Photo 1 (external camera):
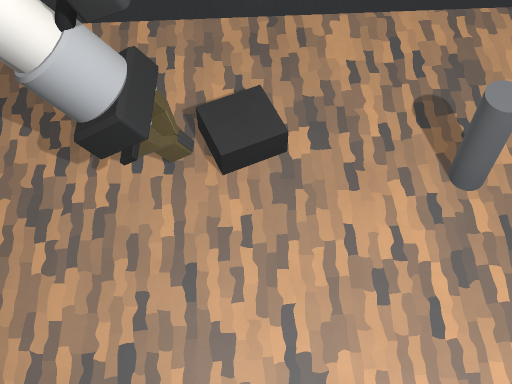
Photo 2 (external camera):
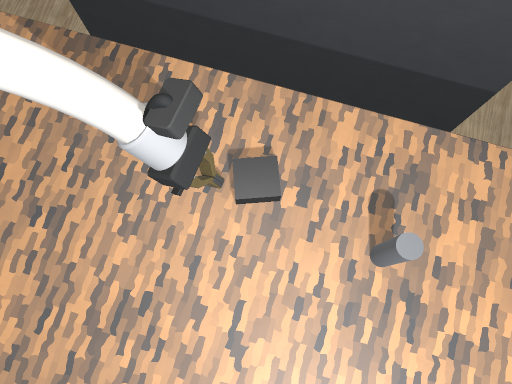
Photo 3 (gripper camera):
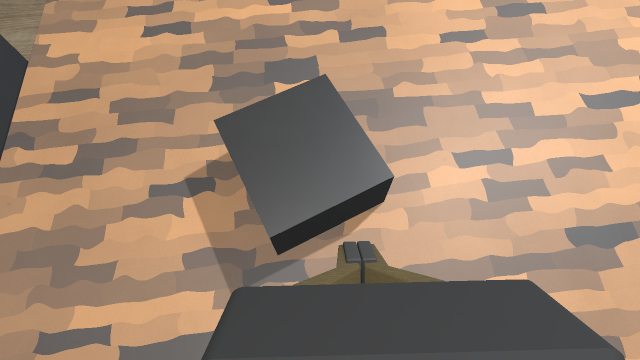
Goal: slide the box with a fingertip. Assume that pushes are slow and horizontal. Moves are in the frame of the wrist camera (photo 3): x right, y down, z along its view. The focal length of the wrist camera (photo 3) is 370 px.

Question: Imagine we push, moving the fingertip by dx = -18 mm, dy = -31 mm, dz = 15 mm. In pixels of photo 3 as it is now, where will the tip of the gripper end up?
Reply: (314, 193)

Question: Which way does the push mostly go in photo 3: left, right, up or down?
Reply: up

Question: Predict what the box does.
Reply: It slides along with almost no turn.

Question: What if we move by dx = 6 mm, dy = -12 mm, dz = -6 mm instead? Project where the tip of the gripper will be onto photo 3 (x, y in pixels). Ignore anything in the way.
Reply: (372, 245)

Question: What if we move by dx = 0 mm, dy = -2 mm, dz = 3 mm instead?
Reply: (355, 263)
